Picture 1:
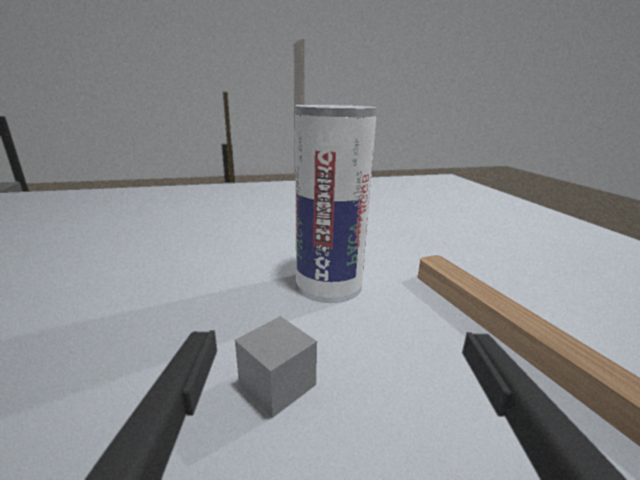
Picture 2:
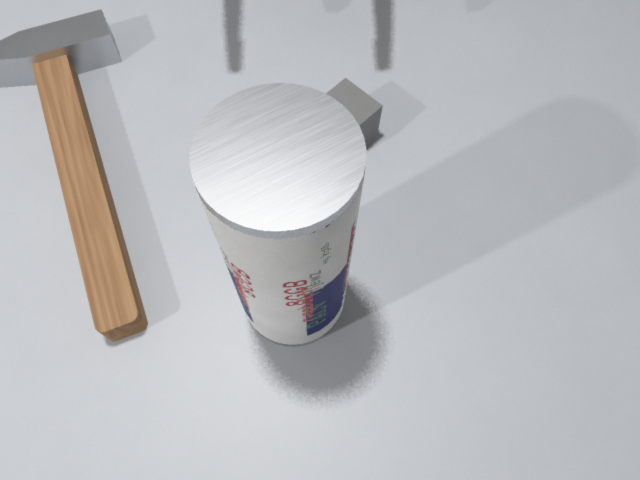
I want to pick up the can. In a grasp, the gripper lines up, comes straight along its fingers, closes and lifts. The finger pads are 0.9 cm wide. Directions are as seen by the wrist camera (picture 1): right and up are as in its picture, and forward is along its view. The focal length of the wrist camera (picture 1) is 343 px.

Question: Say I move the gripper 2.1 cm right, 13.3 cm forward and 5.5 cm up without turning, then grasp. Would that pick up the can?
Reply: No

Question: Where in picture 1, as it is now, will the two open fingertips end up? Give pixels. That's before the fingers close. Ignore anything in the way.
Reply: [302, 209] and [415, 211]

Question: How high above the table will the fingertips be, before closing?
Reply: 6.5 cm

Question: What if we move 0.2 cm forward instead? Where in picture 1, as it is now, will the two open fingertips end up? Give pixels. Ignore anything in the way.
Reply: [218, 338] and [460, 340]

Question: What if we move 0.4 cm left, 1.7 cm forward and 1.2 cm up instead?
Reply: [220, 296] and [434, 298]

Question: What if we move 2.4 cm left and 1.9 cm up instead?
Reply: [143, 281] and [390, 284]

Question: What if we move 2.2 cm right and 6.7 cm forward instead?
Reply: [296, 302] and [451, 304]

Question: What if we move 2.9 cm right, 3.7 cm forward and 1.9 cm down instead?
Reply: [309, 358] and [494, 359]

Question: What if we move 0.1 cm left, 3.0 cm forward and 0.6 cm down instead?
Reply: [237, 333] and [431, 335]

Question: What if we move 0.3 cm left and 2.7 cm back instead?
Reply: [170, 372] and [495, 374]
